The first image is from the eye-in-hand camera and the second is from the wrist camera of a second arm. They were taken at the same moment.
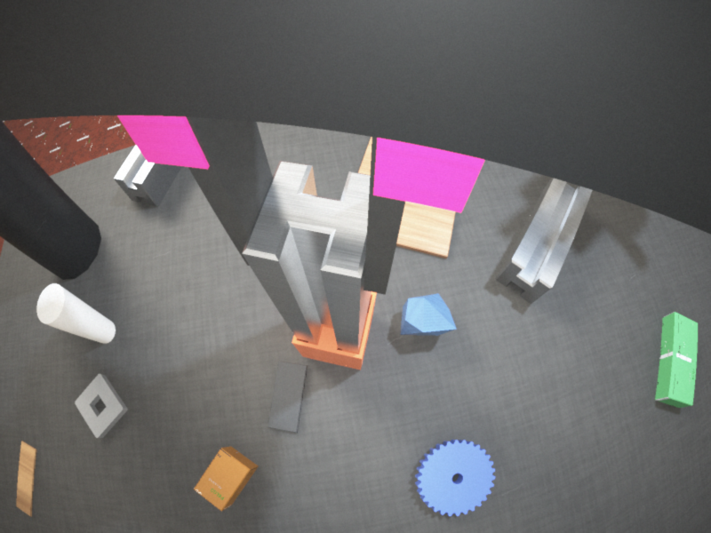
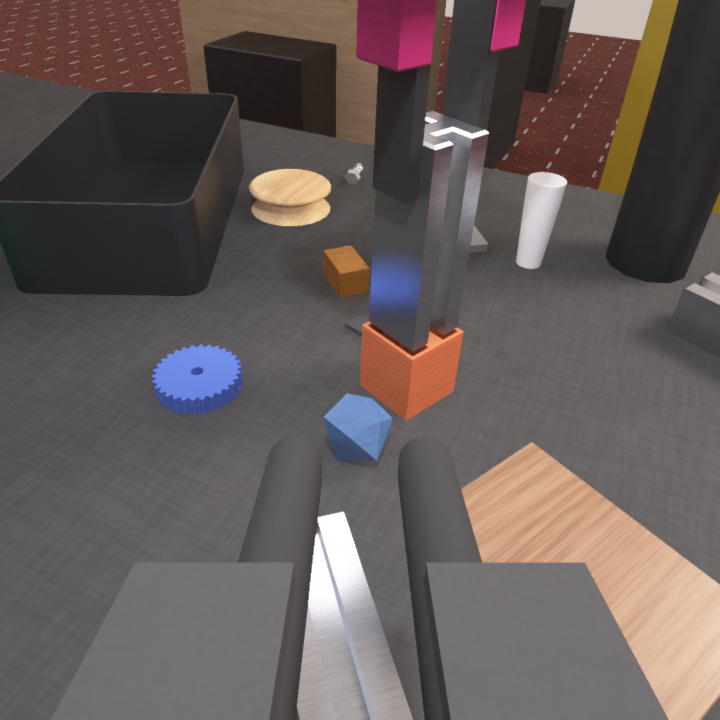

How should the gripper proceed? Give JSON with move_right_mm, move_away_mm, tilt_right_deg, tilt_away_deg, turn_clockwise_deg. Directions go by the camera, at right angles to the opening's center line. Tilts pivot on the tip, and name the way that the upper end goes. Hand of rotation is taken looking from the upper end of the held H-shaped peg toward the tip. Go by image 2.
{"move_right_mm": 0.0, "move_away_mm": -0.1, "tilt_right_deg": 0, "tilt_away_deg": 0, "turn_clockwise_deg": 0}
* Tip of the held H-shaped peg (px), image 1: [334, 316]
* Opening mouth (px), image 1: [334, 317]
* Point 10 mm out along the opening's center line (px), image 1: [333, 312]
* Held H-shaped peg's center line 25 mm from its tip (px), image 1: [331, 302]
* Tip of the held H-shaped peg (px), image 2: [412, 325]
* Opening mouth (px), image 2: [412, 328]
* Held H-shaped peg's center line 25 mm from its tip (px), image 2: [417, 287]
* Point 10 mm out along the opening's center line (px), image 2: [414, 313]
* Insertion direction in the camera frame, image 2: [-0.03, 0.78, 0.63]
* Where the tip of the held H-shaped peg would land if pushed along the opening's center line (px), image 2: [412, 328]
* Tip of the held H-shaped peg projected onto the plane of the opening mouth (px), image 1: [334, 317]
